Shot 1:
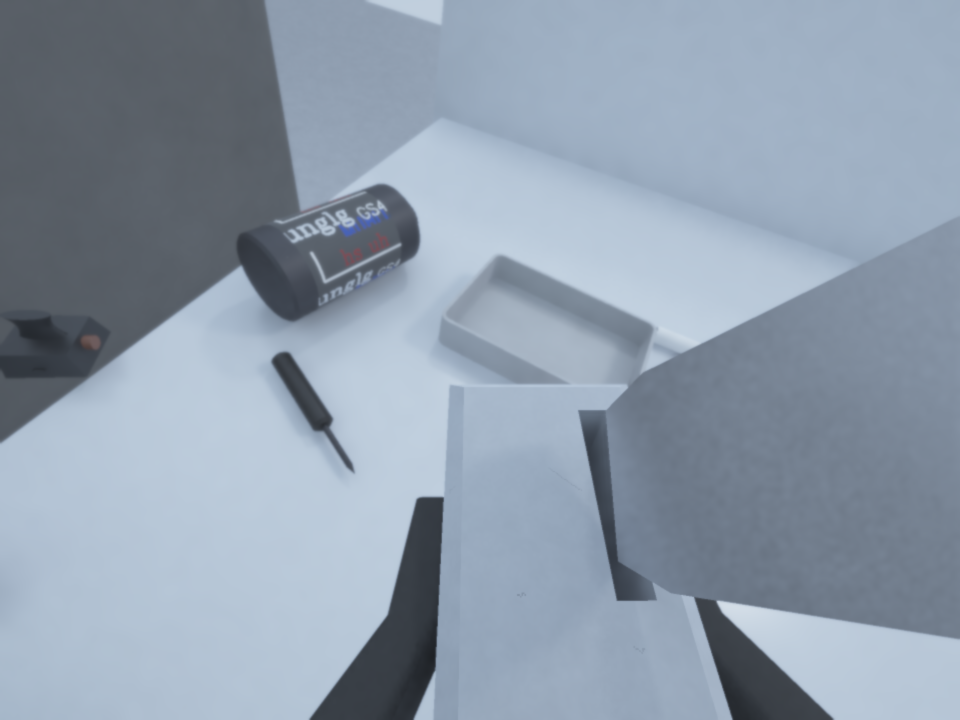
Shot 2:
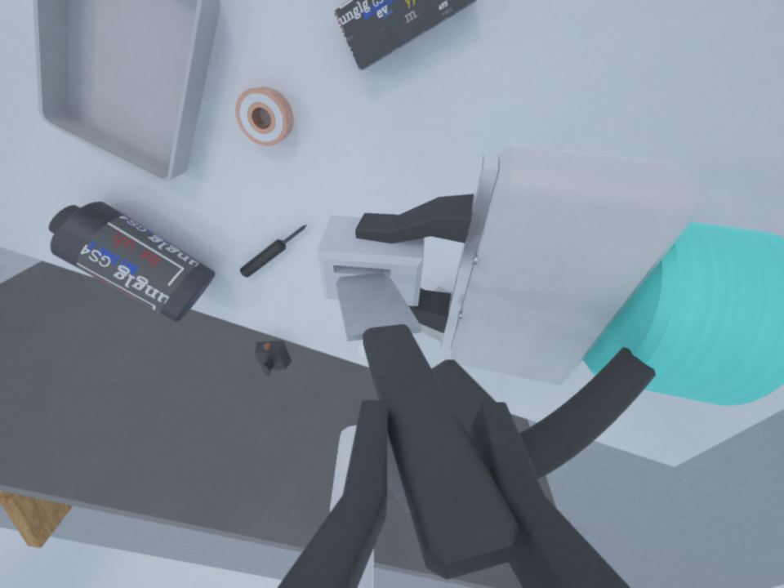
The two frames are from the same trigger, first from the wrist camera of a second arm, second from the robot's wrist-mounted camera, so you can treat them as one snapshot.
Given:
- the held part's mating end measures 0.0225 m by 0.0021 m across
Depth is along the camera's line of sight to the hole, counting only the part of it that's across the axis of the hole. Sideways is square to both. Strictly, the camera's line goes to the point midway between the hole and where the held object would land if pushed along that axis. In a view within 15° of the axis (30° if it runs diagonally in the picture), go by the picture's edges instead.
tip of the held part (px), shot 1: (614, 480)
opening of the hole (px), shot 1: (611, 490)
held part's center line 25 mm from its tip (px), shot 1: (843, 439)
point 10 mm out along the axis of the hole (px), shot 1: (634, 452)
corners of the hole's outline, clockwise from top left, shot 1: (577, 410), (607, 409), (657, 600), (616, 600)
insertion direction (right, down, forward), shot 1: [-0.01, 0.66, 0.75]
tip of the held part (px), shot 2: (361, 276)
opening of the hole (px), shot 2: (362, 271)
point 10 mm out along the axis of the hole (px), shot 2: (358, 287)
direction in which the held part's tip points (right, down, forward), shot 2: [-0.23, -0.41, 0.88]
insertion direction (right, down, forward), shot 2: [0.08, -0.71, 0.70]
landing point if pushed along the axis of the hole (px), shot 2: (362, 271)
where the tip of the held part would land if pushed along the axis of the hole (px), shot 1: (609, 490)
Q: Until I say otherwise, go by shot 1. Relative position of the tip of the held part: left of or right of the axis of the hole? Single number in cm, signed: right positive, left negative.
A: 0.0
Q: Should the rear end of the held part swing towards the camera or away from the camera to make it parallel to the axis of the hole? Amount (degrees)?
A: away, 1 degree
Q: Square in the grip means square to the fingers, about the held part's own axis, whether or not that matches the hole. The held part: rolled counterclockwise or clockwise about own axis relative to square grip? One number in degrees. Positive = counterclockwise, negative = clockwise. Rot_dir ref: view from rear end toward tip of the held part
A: 2
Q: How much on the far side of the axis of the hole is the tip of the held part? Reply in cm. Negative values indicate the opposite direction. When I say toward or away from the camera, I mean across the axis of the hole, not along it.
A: 0.0
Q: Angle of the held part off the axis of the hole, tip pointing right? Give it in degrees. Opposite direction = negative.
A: -27
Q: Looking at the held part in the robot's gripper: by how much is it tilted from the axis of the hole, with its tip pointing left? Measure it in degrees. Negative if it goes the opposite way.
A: 27
